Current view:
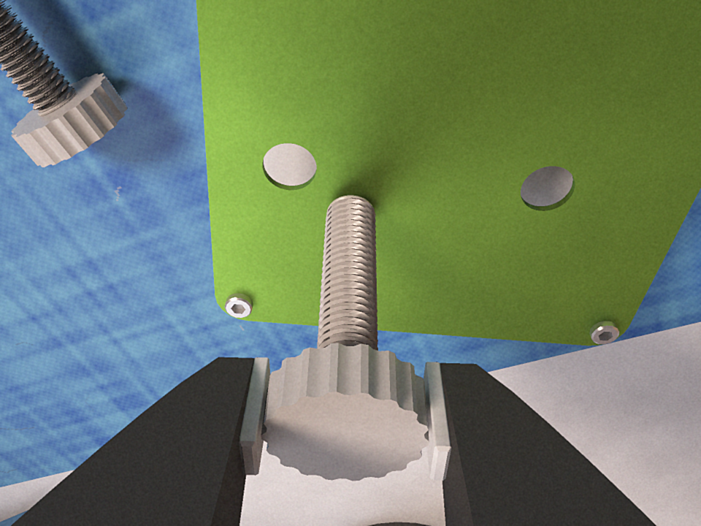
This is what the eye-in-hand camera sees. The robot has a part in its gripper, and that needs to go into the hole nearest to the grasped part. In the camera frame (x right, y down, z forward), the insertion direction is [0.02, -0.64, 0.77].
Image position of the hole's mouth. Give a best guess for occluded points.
[289, 167]

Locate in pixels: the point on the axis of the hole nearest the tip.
[288, 172]

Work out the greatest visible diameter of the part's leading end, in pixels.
48 px

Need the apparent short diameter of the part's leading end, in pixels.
37 px

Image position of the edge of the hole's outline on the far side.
[288, 190]

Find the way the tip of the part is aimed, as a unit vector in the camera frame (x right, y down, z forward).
[0.02, -0.69, 0.72]

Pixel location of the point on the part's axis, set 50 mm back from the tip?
[345, 436]

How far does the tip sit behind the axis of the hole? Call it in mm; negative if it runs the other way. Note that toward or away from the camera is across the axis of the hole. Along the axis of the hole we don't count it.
8.1

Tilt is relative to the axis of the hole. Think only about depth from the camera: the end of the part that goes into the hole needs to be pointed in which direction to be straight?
Away from the camera

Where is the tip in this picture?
[350, 213]

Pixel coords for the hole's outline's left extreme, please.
[262, 164]

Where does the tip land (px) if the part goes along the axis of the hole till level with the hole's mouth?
[351, 208]
